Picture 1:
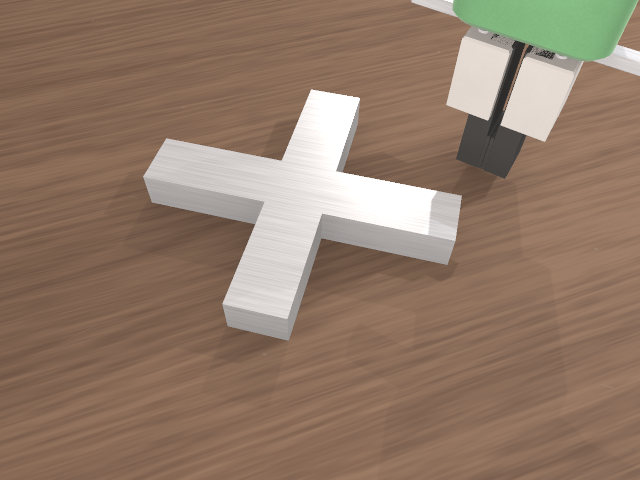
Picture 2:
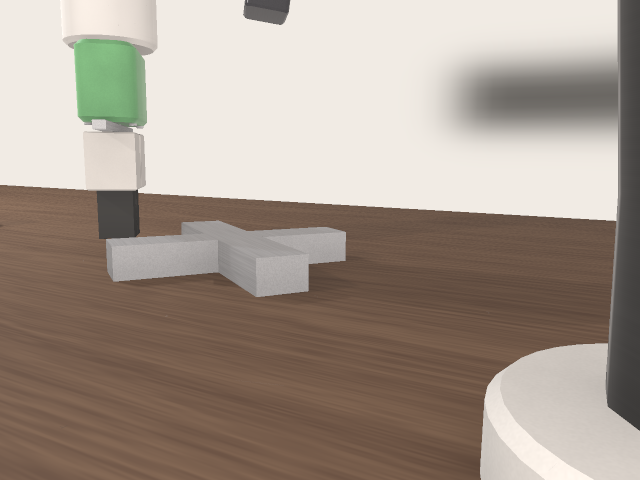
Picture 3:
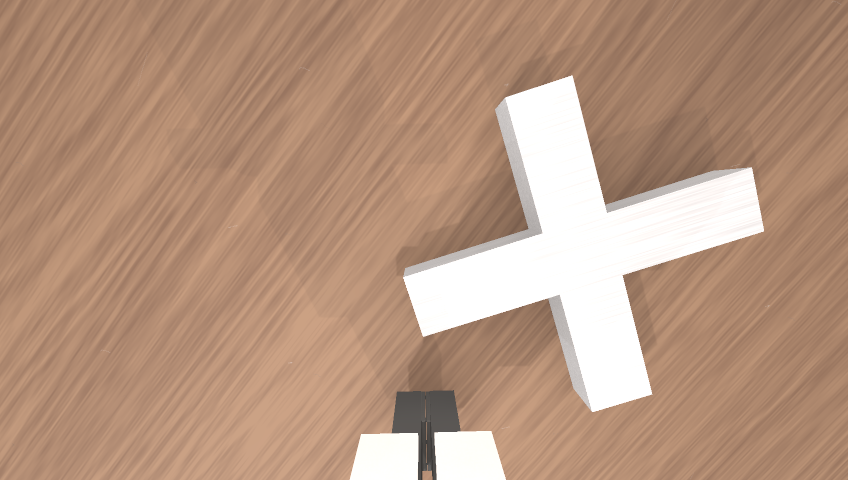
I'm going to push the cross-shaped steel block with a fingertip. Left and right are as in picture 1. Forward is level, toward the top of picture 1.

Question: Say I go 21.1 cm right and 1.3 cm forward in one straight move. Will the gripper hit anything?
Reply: No.
